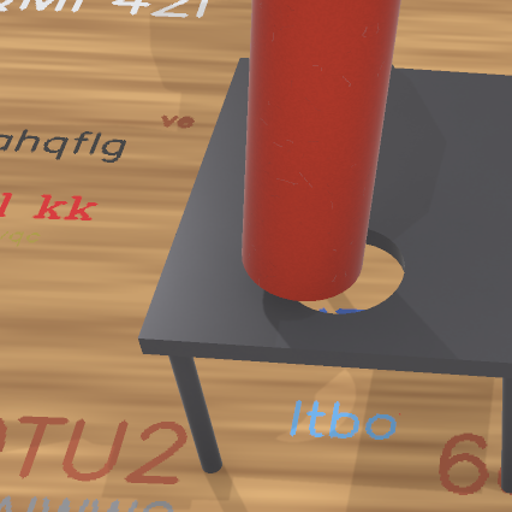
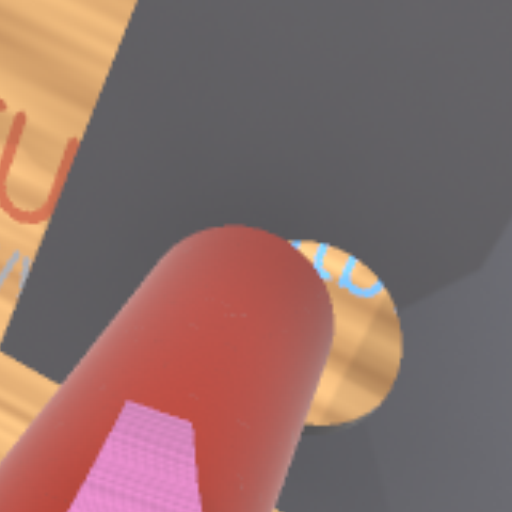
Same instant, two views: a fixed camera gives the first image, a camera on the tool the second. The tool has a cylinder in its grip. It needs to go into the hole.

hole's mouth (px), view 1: (344, 268)
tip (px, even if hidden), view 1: (302, 262)
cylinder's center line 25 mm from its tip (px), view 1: (310, 180)
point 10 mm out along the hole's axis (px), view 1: (340, 236)
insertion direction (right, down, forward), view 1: [-0.04, 0.66, 0.75]
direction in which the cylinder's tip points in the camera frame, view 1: [-0.21, 0.65, 0.73]
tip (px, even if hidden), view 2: (238, 317)
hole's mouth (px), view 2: (303, 340)
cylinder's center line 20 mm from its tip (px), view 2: (213, 364)
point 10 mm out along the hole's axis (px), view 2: (282, 357)
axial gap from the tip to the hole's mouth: 2.1 mm
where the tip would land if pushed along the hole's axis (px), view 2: (243, 314)
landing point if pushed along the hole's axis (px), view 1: (303, 269)
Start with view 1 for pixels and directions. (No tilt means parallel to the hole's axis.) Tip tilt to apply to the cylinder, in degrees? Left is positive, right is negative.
-10°
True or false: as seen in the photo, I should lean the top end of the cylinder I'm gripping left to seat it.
True
